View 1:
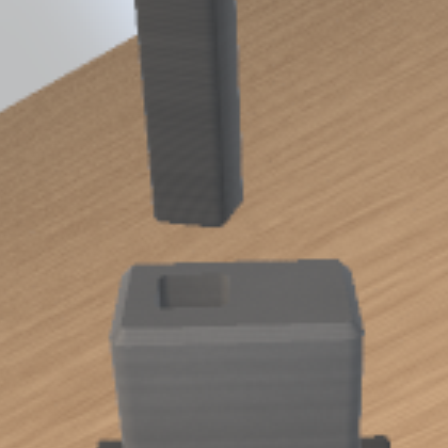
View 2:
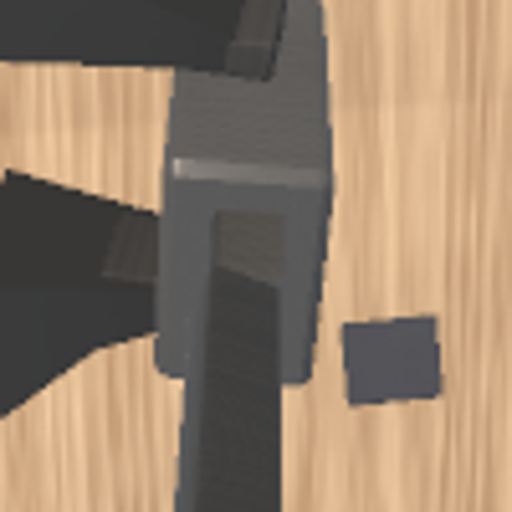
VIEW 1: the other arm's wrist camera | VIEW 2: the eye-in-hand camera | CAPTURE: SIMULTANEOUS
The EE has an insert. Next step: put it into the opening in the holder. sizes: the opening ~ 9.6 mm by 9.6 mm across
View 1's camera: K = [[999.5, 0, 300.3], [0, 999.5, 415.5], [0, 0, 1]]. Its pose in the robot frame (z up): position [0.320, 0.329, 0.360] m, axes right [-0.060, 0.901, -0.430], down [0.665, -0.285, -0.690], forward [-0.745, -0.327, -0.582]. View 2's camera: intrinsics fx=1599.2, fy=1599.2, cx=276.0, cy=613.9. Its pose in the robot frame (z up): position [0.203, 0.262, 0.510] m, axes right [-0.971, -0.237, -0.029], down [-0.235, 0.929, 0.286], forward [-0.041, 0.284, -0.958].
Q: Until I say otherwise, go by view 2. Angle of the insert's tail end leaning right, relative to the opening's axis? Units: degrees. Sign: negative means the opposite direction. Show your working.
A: Leading end at (234, 305)
30 mm back along its center line: (228, 451)
If it were straight, that would be at (228, 451)
The difference has a component of 0.0 px right
At about 9.13 px/mm, that's 0.0 / 9.13 = 0.0 mm
Its tail end leans asin(0.0 / 30) = 0° that way
Answer: 0
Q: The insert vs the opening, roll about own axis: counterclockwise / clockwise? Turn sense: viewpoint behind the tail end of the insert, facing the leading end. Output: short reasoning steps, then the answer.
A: Across its leading end, its midline runs from (202, 294) to (265, 316)
Matched to the opening, that would run from (200, 302) to (267, 307)
So it's rolled about 17° clockwise
Answer: Clockwise
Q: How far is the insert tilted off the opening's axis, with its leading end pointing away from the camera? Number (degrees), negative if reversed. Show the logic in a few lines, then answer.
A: Leading end at (234, 305)
30 mm back along its center line: (228, 451)
If it were straight, that would be at (228, 451)
The difference has a component of 0.0 px closer to the camera
At about 7.34 px/mm, that's 0.0 / 7.34 = 0.0 mm
Its tail end leans asin(0.0 / 30) = 0° that way
Answer: 0
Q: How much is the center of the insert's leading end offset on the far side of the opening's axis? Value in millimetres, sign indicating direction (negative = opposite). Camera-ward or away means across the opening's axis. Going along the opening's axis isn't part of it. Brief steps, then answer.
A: View 2: leading end at (234, 305), opening at (249, 245)
View 1: leading end at (199, 212), opening at (192, 290)
Let g be the gap along the axis, d the offset away from view 2's camera, and s the offset to the right in view 2
s ≈ -1.7 mm
In view 2 it looks 7.2 mm out along the axis: 0.49 g + 0.87 d + 0.01 s = 7.2
In view 1 it looks 9.8 mm out along the axis: 0.89 g - 0.01 d + 0.45 s = 9.8
Solving: g = 11.9 mm, d = 1.6 mm
Answer: 1.6
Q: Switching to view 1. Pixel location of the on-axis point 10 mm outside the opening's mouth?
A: (187, 221)
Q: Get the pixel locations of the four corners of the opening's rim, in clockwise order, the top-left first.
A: (158, 275), (228, 273), (228, 306), (154, 308)
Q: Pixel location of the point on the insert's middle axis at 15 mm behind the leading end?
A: (192, 92)
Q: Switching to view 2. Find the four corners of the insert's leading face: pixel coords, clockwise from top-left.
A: (214, 266), (278, 289), (253, 342), (190, 321)
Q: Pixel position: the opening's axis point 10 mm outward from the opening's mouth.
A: (248, 286)
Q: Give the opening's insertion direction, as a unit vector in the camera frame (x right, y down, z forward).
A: [0.00, -0.68, 0.74]
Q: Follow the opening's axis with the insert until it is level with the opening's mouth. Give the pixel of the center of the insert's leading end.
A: (236, 256)
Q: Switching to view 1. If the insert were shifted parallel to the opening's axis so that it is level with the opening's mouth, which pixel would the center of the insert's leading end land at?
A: (204, 295)
